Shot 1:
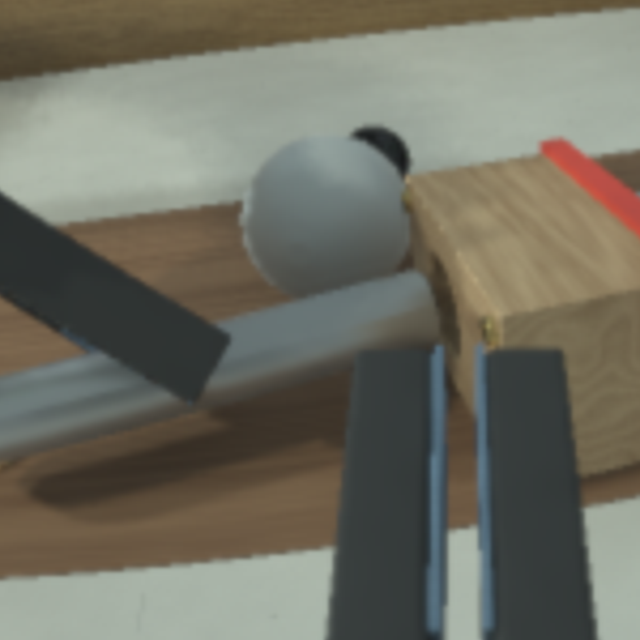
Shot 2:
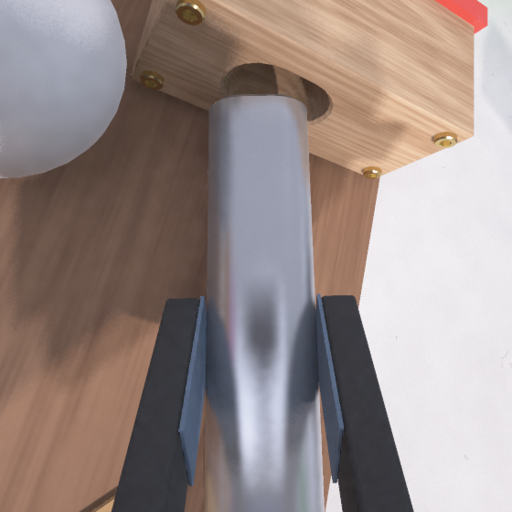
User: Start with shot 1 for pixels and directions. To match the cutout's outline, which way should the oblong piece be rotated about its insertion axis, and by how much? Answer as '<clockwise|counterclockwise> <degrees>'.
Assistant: clockwise 29

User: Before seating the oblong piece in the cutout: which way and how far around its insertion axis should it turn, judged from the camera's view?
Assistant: clockwise 29°

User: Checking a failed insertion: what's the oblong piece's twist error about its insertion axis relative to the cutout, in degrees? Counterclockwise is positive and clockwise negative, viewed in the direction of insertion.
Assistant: 29°

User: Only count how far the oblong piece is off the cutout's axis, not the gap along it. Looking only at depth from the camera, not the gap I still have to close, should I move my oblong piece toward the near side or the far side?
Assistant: Toward the near side.

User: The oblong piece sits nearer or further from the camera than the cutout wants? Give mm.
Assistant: Further, 4.7 mm.

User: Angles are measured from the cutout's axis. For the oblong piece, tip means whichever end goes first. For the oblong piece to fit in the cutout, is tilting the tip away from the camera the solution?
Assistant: No

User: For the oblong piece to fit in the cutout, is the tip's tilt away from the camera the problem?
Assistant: Yes

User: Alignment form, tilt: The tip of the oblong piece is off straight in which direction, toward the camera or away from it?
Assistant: The tip is off straight by 10° away from the camera.

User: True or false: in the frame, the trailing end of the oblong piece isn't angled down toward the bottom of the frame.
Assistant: False

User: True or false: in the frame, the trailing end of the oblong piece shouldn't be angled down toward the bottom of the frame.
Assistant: True

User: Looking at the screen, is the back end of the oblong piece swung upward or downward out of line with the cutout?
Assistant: downward
